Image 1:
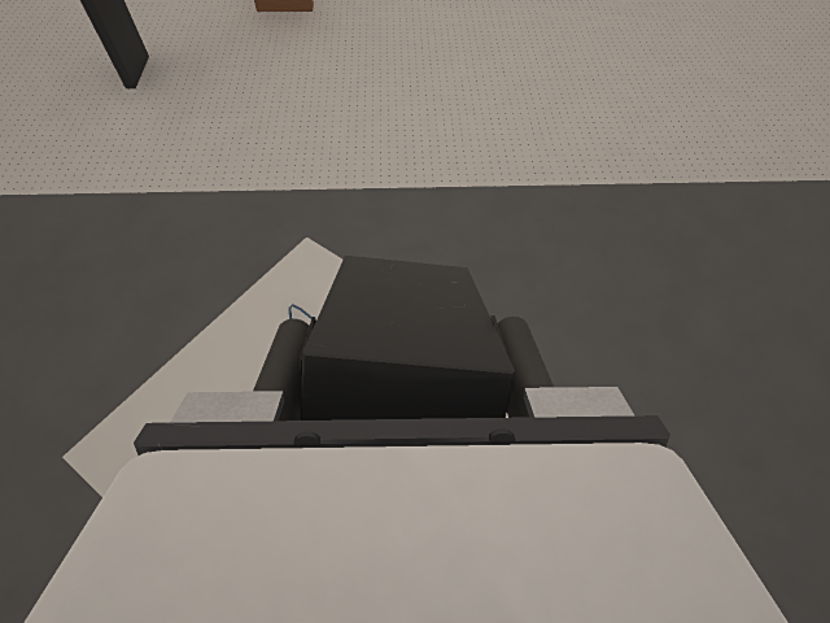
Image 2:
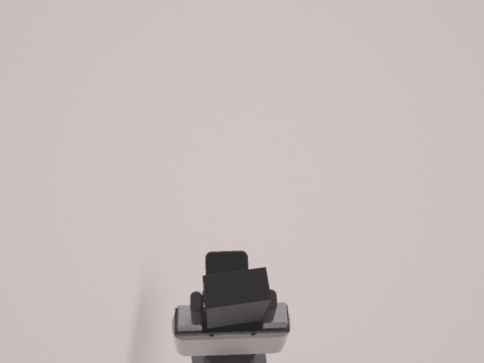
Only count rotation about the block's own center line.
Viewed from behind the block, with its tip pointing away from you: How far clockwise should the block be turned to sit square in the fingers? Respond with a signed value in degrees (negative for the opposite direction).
-6
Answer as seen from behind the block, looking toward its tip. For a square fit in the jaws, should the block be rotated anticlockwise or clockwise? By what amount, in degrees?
Anticlockwise, 6°
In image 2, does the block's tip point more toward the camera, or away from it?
Toward
